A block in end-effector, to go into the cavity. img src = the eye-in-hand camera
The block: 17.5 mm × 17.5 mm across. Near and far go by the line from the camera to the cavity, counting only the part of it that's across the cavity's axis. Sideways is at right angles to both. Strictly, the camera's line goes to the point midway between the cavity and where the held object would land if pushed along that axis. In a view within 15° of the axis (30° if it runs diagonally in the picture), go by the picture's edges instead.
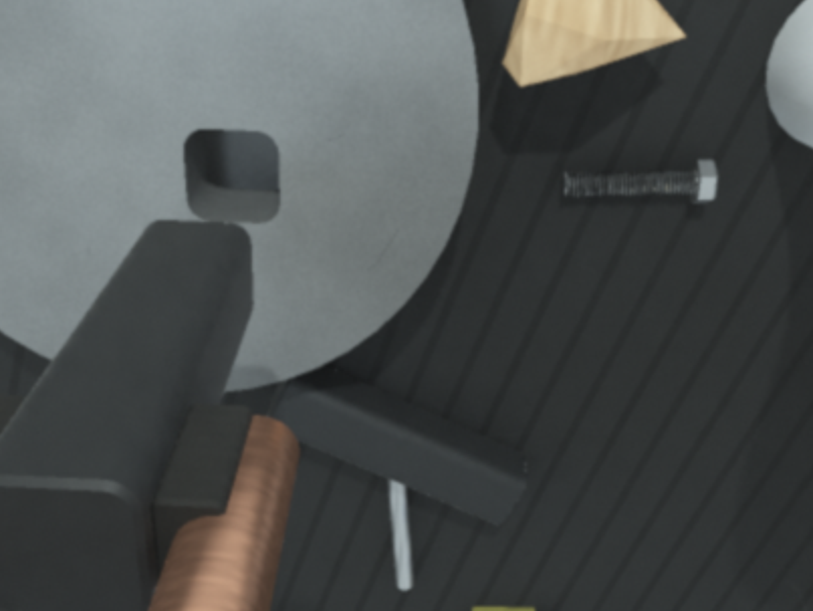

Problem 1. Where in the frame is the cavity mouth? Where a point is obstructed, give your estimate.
x=232, y=177

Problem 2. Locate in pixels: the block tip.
x=200, y=270

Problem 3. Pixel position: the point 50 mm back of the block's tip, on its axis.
x=117, y=434

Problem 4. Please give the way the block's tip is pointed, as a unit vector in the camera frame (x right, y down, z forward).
[0.03, -0.49, 0.87]

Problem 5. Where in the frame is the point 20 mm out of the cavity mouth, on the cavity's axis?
x=215, y=208

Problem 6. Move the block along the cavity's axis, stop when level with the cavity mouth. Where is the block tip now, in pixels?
x=251, y=168

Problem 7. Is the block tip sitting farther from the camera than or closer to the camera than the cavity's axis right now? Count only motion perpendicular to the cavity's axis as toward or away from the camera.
closer

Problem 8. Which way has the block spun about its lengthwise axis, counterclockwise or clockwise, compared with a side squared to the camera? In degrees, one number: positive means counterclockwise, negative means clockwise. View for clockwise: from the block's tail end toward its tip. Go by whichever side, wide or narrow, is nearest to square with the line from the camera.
27

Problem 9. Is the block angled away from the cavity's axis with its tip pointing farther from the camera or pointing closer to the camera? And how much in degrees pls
0°

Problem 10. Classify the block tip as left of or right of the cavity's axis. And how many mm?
right, 3 mm

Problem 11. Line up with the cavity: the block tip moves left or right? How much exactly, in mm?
left, 3 mm
